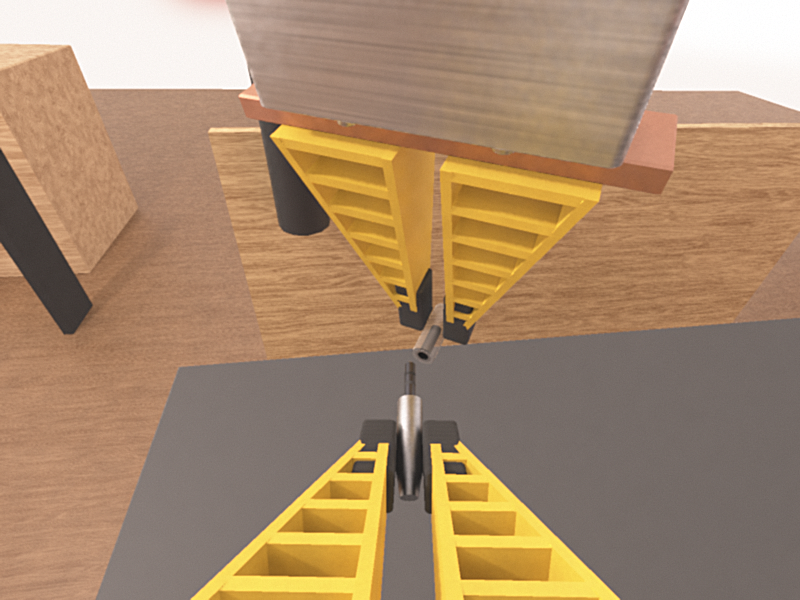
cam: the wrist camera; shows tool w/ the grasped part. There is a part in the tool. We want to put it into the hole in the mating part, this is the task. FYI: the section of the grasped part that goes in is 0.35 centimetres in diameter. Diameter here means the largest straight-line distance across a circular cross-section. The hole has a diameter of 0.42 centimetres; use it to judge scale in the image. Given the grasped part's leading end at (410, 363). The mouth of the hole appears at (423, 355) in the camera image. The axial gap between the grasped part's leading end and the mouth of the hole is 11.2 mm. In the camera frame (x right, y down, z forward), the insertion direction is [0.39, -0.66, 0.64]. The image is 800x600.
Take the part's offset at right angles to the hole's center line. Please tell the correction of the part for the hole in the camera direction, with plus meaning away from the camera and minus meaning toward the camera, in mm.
+8.6 mm
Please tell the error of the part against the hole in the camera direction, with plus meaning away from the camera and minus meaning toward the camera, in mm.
-8.6 mm
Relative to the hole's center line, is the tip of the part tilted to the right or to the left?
left
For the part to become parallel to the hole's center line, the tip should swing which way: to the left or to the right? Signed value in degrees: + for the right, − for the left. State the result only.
21.6
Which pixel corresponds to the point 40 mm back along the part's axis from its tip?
(409, 489)
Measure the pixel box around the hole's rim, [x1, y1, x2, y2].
[417, 351, 428, 359]
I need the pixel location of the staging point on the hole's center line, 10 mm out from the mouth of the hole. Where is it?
(412, 377)
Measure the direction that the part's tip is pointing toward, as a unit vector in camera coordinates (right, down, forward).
[0.02, -0.73, 0.69]
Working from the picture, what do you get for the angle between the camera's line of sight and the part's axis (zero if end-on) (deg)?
54.2°
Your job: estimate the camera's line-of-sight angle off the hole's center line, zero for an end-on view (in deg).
54.8°
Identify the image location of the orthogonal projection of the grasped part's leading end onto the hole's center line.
(411, 379)
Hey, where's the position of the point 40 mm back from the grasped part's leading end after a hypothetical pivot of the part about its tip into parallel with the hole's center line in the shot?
(352, 476)
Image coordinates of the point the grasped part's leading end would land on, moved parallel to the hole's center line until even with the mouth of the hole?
(422, 339)
